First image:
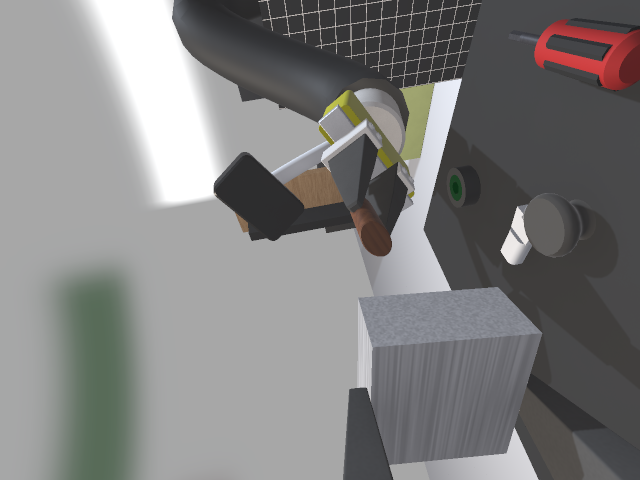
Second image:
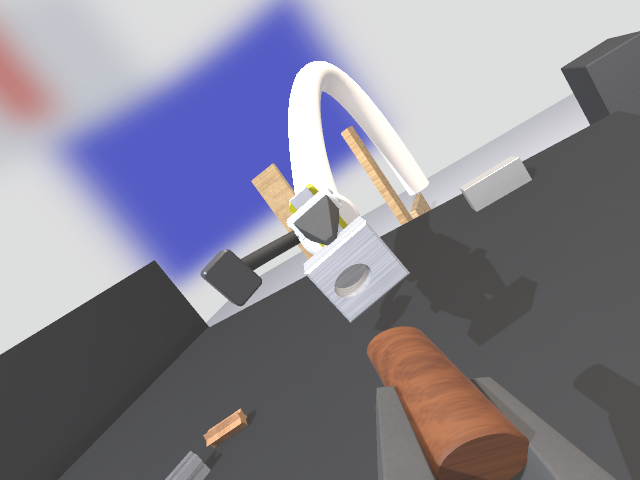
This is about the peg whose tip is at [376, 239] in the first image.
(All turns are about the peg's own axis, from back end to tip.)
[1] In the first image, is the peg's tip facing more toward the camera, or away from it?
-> toward
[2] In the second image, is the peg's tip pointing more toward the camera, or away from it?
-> away
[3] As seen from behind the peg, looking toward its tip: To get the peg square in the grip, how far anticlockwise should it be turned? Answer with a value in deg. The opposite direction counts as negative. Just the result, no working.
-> -6.1
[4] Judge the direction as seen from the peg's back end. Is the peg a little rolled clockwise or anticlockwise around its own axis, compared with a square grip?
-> anticlockwise
